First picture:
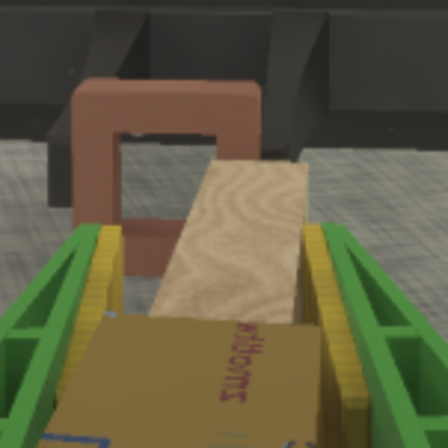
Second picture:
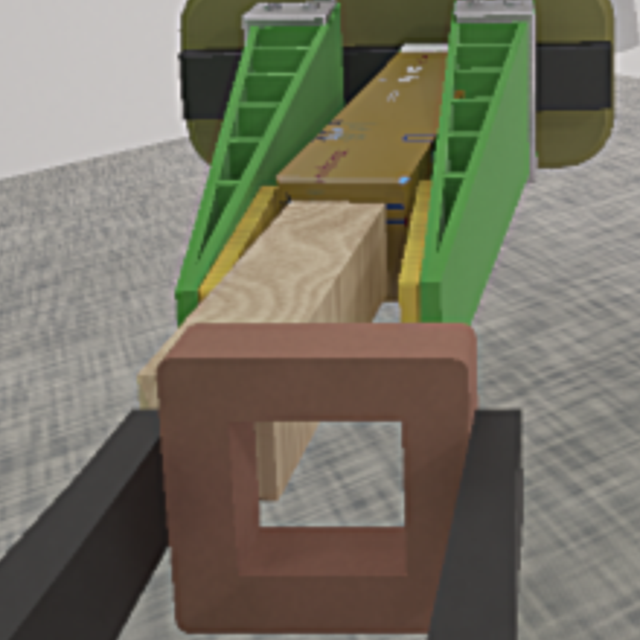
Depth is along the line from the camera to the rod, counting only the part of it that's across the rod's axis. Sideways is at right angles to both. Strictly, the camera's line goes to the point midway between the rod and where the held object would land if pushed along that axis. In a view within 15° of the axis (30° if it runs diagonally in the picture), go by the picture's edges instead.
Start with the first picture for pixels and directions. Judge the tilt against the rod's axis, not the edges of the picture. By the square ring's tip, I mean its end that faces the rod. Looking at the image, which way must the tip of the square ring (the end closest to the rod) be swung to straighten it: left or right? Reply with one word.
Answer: left
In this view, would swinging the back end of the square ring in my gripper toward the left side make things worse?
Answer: Yes
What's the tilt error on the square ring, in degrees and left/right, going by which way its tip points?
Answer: 2° right
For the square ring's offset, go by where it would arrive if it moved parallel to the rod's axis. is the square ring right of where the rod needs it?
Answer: no
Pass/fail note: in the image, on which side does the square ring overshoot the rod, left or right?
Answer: Left
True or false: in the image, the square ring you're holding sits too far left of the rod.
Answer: True
